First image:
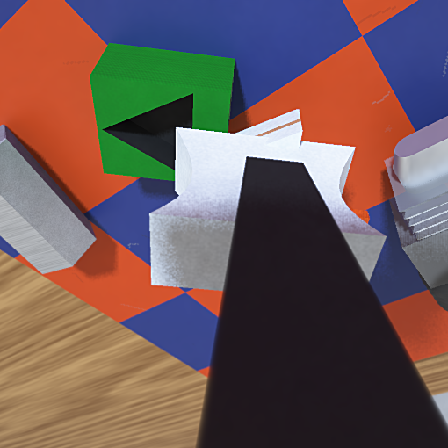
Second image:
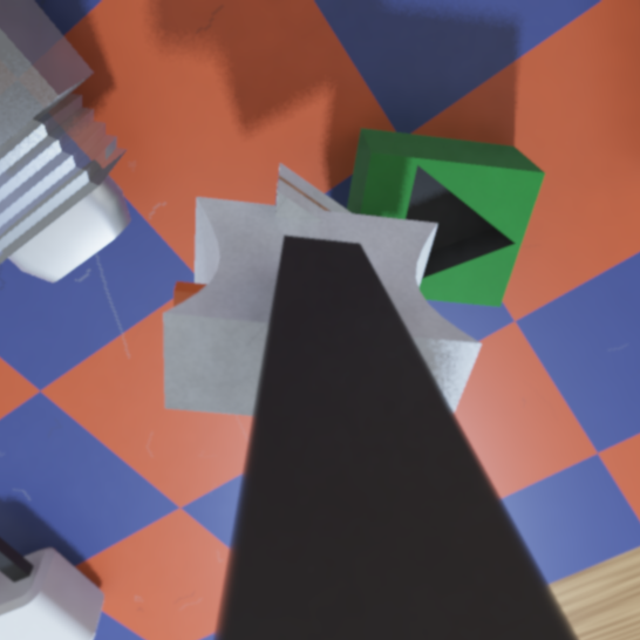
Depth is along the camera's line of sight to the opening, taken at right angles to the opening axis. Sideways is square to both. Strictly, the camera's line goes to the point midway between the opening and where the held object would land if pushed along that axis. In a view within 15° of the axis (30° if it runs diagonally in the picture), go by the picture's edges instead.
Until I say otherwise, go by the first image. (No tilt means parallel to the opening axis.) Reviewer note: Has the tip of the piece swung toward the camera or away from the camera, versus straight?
The tip has swung 7° away from the camera.

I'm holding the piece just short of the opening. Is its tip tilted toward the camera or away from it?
Away from the camera.

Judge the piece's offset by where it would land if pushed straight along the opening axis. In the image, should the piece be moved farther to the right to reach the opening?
No
